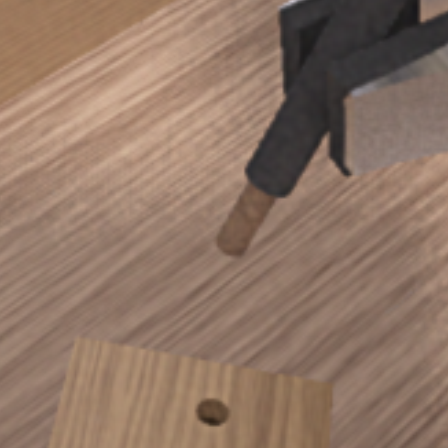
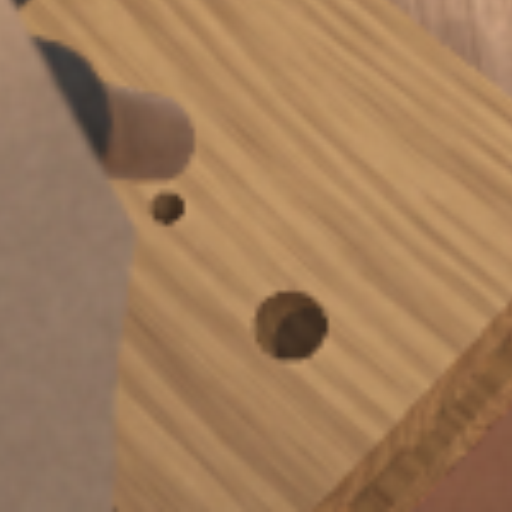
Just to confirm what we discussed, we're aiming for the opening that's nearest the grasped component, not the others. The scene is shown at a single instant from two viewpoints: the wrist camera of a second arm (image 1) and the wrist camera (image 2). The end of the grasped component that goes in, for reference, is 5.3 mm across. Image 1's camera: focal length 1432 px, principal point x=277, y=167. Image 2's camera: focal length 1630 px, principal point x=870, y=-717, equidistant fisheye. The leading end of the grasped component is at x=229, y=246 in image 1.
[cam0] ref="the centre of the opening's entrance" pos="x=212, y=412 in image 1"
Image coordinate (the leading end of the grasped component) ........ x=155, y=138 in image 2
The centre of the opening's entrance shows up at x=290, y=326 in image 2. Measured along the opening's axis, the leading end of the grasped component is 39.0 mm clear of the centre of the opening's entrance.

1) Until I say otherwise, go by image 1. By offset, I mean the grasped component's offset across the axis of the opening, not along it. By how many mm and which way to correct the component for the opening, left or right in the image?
3.5 mm right
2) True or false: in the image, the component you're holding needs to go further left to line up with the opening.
False
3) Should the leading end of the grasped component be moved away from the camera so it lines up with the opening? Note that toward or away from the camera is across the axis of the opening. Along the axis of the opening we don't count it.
no
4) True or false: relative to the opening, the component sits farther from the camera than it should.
True
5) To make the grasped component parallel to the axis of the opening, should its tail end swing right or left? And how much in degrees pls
15° left
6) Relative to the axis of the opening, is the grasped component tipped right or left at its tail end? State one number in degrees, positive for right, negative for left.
15
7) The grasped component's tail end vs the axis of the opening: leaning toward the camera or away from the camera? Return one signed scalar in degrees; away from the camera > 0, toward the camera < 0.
11
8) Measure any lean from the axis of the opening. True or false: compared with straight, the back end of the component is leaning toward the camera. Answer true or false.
false
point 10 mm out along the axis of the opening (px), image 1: x=221, y=376
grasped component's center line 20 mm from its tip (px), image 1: x=284, y=151
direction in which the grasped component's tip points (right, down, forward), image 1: [-0.44, 0.76, 0.48]
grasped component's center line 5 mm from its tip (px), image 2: x=118, y=132
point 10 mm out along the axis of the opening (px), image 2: x=248, y=291
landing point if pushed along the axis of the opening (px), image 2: x=338, y=314
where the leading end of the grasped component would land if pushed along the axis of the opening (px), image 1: x=195, y=399
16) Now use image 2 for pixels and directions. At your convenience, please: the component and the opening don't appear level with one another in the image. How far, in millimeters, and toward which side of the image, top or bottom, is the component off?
Toward the top, 1.5 mm
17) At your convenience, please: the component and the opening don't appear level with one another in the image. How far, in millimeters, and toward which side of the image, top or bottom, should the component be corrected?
Toward the bottom, 1.5 mm
